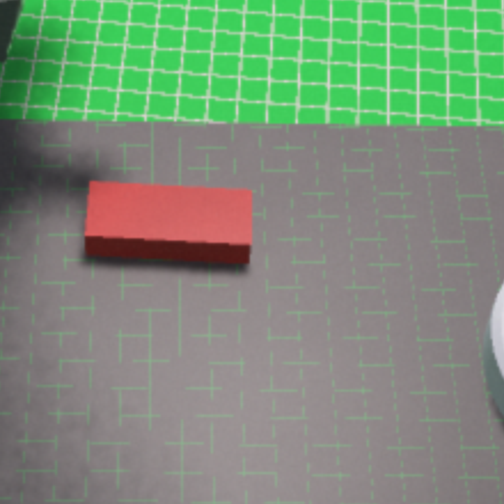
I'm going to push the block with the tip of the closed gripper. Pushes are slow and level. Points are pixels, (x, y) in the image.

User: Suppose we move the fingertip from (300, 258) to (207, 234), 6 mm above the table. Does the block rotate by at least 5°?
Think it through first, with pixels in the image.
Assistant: In the image, it goes mostly left.
The center of mass is at (169, 222).
The push's line passes through the center of mass.
Pushing left, through the center of mass, slides it with almost no turn.
Answer: No
